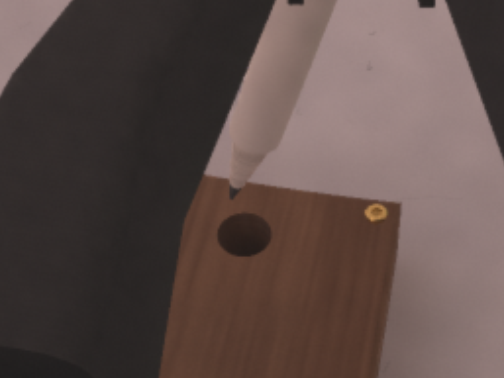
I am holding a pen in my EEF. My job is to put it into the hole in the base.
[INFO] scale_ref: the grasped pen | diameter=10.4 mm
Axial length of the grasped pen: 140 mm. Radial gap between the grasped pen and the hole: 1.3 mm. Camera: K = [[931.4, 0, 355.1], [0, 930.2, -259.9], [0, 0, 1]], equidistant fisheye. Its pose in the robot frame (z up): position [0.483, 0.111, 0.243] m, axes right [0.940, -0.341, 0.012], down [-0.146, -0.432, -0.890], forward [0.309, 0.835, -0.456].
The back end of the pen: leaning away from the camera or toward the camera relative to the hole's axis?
toward
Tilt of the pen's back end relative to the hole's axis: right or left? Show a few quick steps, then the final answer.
Leading end at (231, 197)
50 mm back along its center line: (286, 47)
If it were straight, that would be at (209, 36)
The difference has a component of 75.0 px right
At about 5.7 px/mm, that's 75.0 / 5.7 = 13.2 mm
Its back end leans asin(13.2 / 50) = 15° that way, so its leading end points left
So: right
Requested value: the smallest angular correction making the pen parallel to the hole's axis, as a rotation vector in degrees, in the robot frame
[-6, -15, 0]
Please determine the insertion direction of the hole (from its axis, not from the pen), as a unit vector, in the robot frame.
[0.00, 0.00, -1.00]
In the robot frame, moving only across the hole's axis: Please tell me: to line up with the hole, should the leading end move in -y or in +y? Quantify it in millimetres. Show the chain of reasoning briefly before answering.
Move right ≈ 1.7 mm, along [0.99, -0.15, 0.00]
Move away from the camera ≈ 6.5 mm, along [0.15, 0.99, 0.00]
y: 1.7 × -0.15 + 6.5 × 0.99 = 6.2 mm
So: +y, 6.2 mm
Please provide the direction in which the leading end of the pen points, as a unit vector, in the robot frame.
[-0.25, 0.10, -0.96]
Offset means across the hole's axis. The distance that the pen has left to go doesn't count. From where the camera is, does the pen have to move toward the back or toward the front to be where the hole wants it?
back
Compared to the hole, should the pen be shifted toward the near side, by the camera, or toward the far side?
Toward the far side, 6.5 mm.
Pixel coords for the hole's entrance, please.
(244, 234)
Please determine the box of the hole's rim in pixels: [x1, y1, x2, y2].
[217, 212, 271, 256]
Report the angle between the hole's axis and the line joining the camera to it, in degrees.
33°
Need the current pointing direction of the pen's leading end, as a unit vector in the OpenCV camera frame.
[-0.28, 0.85, 0.44]
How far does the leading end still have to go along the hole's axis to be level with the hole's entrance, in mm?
25.5 mm
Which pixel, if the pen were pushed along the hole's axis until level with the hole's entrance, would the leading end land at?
(240, 257)
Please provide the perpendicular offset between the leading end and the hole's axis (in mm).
6.7 mm
